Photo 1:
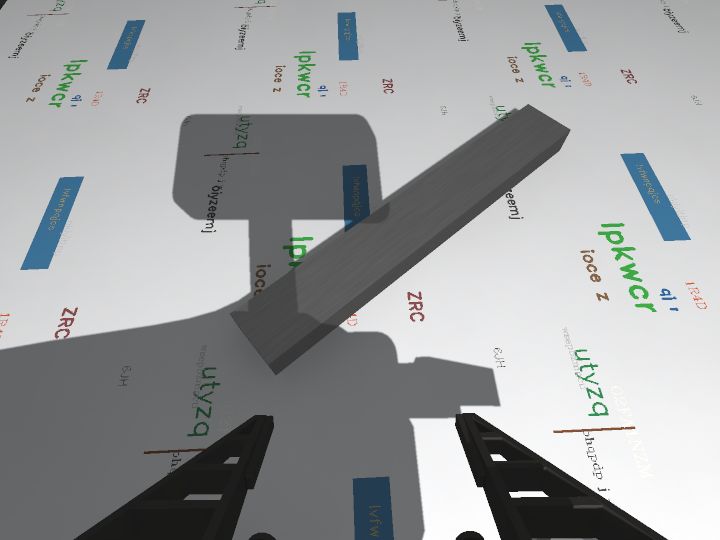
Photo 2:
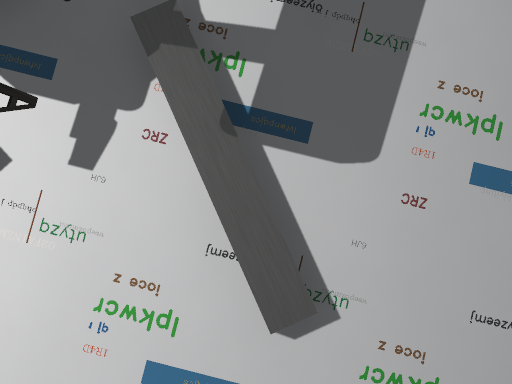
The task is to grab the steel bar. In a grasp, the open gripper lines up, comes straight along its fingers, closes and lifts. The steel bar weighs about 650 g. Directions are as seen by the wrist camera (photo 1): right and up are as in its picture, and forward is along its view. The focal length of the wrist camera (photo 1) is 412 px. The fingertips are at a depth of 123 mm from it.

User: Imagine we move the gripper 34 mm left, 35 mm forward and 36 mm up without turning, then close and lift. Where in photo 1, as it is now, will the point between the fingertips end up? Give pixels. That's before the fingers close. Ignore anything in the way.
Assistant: (274, 293)

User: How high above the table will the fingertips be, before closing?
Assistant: 29 mm

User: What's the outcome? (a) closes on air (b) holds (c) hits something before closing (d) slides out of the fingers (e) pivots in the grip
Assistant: a

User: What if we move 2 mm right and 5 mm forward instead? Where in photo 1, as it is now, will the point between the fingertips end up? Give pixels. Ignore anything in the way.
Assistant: (370, 414)

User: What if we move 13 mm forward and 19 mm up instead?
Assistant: (363, 347)
